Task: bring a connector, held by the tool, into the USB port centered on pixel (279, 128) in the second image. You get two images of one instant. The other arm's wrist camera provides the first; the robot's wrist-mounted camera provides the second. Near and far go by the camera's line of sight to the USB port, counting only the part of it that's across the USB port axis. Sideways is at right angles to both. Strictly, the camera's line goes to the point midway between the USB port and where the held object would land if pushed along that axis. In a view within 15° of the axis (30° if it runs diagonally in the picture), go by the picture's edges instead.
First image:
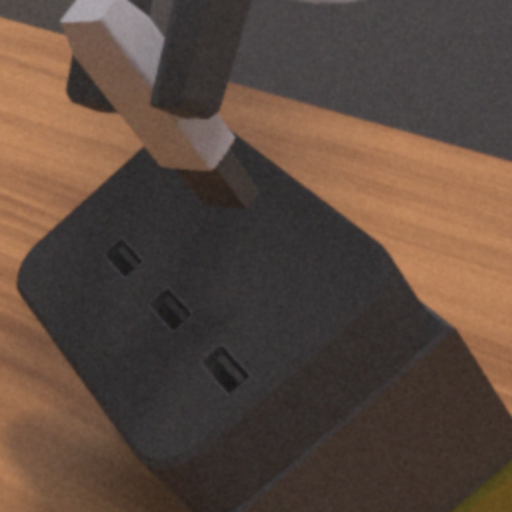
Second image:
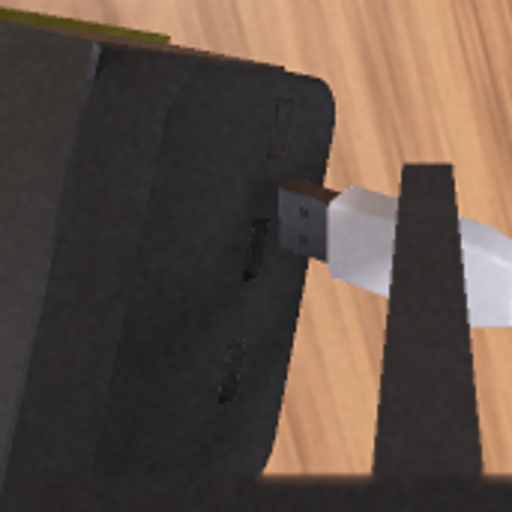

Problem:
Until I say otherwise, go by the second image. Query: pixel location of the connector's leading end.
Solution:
[285, 212]
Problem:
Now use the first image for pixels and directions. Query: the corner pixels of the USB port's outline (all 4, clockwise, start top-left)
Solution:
[200, 362], [221, 344], [250, 376], [229, 395]
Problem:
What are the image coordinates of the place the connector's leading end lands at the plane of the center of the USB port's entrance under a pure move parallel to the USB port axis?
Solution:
[282, 267]
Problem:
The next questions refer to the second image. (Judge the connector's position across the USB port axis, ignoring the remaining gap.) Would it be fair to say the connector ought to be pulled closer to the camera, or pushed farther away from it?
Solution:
pushed
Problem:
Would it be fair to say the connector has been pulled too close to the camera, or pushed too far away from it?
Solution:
pulled
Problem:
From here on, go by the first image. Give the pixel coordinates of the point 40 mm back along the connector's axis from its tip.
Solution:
[108, 34]
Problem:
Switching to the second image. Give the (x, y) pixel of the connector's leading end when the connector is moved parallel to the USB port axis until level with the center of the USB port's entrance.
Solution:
[202, 187]
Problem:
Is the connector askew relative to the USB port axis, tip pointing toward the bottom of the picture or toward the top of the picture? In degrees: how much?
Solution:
up, 1°
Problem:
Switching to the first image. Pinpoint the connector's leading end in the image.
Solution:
[231, 198]
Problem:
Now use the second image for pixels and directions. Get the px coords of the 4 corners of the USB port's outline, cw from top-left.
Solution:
[278, 98], [292, 99], [280, 157], [266, 158]
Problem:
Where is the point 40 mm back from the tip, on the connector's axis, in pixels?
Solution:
[485, 277]
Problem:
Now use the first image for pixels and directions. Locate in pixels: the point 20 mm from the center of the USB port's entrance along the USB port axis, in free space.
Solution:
[169, 303]
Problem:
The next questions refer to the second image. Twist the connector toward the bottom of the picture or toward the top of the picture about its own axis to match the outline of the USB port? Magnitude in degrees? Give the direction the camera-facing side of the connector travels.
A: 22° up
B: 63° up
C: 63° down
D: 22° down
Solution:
A
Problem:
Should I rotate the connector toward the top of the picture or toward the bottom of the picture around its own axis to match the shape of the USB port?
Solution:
up
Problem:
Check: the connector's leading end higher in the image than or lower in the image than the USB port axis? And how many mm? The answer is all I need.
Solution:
lower, 15.1 mm
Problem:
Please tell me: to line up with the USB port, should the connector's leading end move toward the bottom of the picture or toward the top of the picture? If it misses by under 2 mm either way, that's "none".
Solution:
up
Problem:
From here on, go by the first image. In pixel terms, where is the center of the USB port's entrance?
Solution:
[225, 369]
